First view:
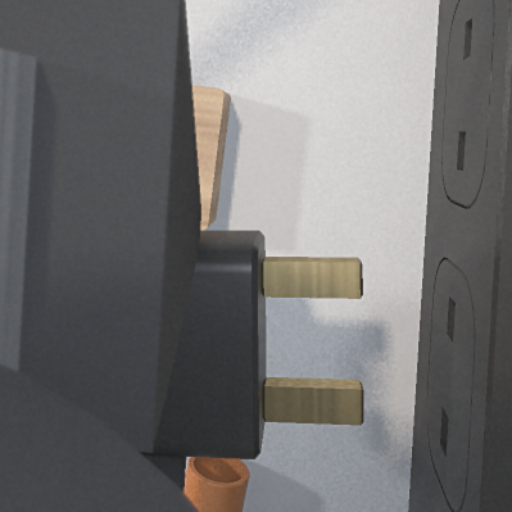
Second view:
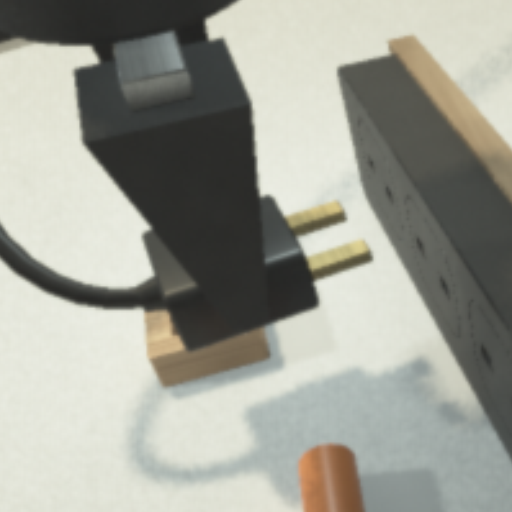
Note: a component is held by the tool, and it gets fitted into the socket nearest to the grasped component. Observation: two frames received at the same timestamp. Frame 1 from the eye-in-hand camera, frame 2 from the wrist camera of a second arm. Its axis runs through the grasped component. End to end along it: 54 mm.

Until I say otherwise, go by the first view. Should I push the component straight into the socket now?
Not yet. Swing the component's tail end 4° up in the image, pivoting on its tip. Move the component 5 mm down in the image and 16 mm farther from the camera. Then push it straight in.
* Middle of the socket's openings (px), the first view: (447, 374)
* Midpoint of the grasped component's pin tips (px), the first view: (362, 340)
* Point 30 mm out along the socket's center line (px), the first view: (294, 359)
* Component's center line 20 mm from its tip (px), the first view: (249, 337)
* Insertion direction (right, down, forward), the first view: [0.99, 0.06, -0.10]
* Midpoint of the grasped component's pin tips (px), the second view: (355, 229)
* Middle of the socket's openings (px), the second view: (432, 266)
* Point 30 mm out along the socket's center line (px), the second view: (333, 296)
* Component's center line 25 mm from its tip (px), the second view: (270, 257)
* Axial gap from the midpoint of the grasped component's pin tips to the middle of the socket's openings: 18 mm
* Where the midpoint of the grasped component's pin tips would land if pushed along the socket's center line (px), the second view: (415, 212)
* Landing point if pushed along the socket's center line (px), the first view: (468, 350)
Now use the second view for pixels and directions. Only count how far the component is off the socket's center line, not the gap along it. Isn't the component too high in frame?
Yes
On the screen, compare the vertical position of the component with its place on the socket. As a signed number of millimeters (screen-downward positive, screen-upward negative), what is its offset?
-17 mm
